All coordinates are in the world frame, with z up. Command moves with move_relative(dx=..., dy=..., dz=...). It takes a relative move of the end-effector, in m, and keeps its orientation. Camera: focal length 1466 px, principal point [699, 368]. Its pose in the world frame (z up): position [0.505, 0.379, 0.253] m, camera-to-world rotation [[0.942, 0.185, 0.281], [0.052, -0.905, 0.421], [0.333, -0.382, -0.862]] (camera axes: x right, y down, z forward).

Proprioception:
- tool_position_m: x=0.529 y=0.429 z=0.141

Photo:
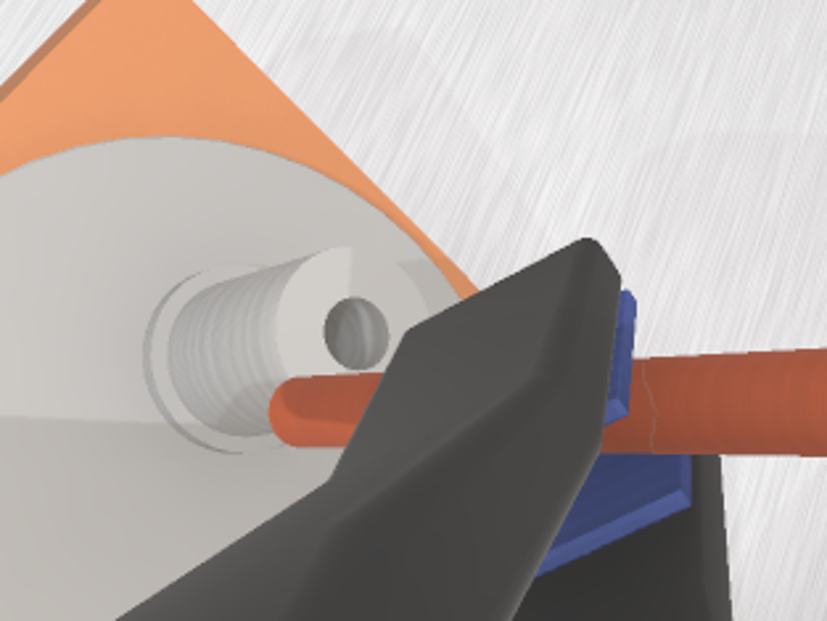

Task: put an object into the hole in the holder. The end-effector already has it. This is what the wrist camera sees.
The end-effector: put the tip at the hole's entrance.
move_relative(dx=0.005, dy=0.014, dz=-0.008)
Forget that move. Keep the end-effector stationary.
move_relative(dx=0.000, dy=0.000, dz=0.000)
